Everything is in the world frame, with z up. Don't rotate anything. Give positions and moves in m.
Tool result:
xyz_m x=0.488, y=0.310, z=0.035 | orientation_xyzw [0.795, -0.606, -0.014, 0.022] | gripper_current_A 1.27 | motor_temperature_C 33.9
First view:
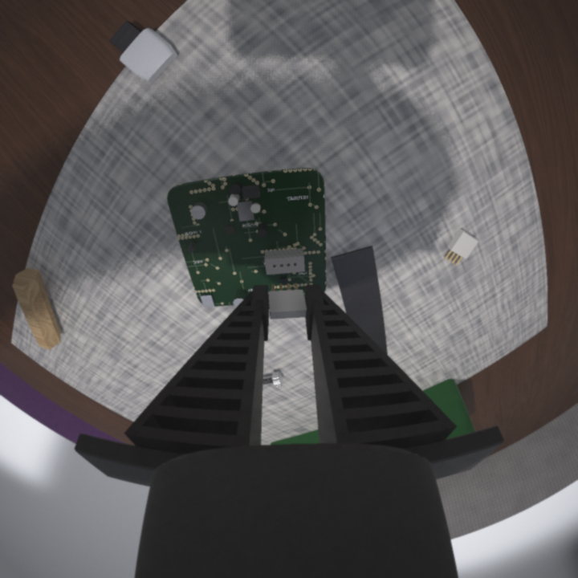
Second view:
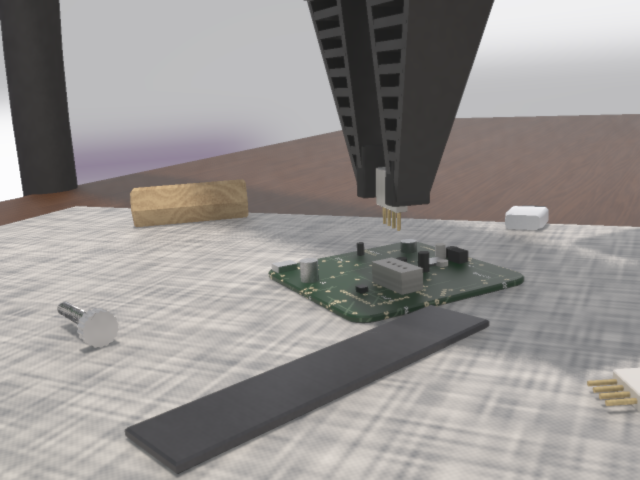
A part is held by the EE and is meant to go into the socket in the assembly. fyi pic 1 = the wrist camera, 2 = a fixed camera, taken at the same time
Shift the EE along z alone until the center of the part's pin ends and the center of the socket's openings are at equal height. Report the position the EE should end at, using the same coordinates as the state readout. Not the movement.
x=0.488, y=0.310, z=0.021
